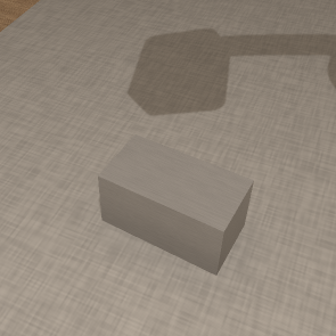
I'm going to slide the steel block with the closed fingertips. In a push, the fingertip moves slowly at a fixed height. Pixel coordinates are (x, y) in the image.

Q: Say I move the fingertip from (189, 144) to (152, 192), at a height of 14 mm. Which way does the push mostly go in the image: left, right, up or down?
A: down

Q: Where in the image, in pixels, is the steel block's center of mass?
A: (173, 201)

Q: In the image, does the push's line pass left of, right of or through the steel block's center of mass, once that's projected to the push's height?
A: Left of it

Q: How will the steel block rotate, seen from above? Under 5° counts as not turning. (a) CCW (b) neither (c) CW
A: a
